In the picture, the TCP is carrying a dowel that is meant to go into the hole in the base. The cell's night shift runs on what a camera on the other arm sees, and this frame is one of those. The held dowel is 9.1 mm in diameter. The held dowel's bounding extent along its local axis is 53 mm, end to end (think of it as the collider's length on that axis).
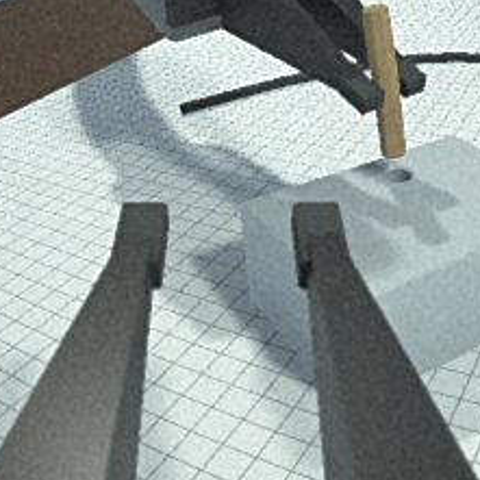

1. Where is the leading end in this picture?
[394, 154]

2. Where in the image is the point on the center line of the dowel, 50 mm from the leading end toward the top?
[375, 14]

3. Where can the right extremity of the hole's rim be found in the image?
[412, 174]

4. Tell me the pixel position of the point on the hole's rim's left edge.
[381, 174]

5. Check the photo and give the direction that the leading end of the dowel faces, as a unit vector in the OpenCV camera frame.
[0.19, 0.93, 0.32]

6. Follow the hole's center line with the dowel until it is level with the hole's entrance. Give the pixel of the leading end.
[394, 176]

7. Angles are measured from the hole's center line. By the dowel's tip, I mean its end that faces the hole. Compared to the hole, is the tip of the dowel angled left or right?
Right.

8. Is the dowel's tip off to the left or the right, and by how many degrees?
The right, 6°
